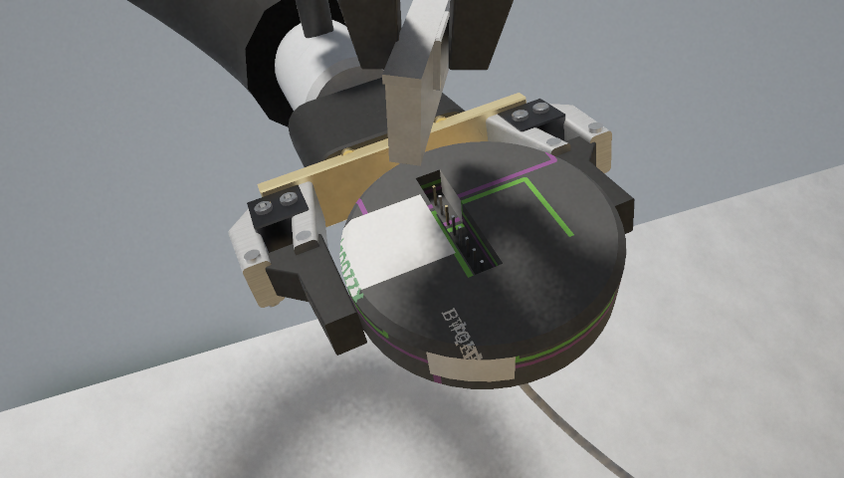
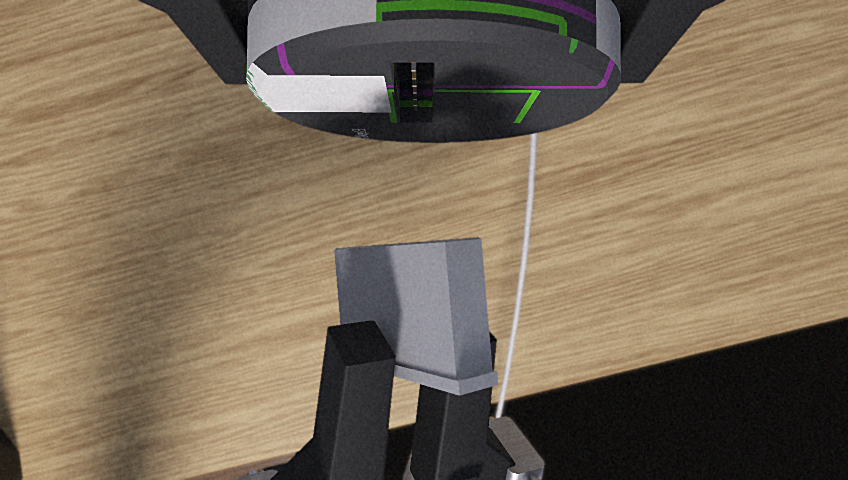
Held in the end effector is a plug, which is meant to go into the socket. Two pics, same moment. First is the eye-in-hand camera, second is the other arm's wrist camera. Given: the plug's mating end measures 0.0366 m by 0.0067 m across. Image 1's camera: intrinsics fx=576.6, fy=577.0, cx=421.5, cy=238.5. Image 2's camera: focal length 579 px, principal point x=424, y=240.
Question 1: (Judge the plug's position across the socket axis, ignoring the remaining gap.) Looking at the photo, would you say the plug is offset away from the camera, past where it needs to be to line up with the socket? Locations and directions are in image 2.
No
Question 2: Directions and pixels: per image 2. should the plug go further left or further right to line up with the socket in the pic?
further right
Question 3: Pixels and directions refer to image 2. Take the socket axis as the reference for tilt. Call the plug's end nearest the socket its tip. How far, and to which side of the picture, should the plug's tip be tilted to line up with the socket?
5° to the right
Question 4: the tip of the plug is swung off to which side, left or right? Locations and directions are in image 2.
left
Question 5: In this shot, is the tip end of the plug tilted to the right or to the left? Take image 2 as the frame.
It's tilted to the left.
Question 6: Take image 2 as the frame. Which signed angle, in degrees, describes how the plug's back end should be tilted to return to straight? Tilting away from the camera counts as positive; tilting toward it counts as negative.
-3°
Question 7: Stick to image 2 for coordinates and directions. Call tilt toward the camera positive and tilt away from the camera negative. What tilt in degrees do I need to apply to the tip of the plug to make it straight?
-3°
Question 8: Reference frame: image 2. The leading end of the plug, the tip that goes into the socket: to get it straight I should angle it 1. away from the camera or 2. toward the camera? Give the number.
1
